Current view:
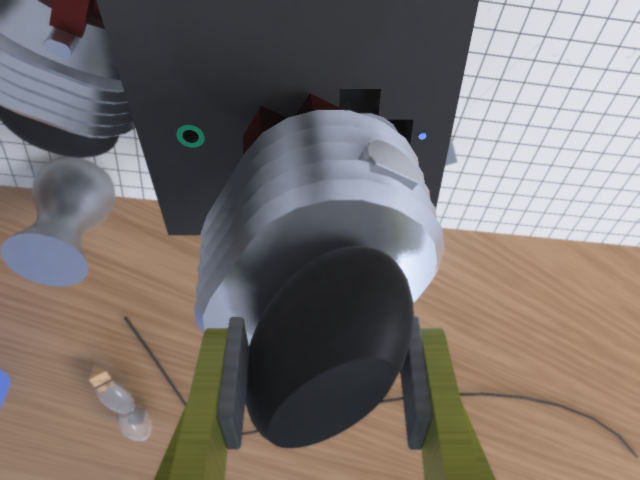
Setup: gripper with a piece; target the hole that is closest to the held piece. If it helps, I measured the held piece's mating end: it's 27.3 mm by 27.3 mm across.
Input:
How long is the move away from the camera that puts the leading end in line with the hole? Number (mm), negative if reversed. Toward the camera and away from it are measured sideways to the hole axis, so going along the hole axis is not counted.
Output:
0.3

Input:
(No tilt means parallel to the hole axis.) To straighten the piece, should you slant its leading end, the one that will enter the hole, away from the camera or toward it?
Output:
toward

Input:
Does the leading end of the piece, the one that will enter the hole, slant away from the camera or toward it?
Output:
away

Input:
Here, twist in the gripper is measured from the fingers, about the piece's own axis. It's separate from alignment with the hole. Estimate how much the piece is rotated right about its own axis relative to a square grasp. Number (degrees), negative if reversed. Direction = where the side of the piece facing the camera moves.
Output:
31.6

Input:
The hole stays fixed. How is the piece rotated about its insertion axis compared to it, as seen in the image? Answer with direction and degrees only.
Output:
clockwise 31.7 degrees

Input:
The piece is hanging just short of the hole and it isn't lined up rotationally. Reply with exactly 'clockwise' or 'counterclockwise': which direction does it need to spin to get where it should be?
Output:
counterclockwise

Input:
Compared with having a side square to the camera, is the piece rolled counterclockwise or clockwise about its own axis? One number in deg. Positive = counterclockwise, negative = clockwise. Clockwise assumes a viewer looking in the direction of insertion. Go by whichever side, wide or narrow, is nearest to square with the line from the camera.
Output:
-34.8

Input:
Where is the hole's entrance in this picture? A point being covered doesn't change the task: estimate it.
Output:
[357, 135]

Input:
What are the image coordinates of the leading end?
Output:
[299, 139]

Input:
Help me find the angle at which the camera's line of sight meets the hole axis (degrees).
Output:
37.3°

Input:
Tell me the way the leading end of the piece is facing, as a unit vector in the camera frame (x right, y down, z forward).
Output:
[-0.09, -0.71, 0.70]

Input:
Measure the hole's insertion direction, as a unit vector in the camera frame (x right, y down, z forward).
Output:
[0.00, -0.74, 0.67]

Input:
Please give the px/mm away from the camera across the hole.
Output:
3.1

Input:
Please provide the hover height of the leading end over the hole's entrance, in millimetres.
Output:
1.8 mm

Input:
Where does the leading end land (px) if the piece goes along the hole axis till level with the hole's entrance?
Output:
[299, 135]

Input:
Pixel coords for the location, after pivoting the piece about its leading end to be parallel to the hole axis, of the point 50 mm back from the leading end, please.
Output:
[291, 296]

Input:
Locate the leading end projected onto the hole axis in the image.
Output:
[358, 140]
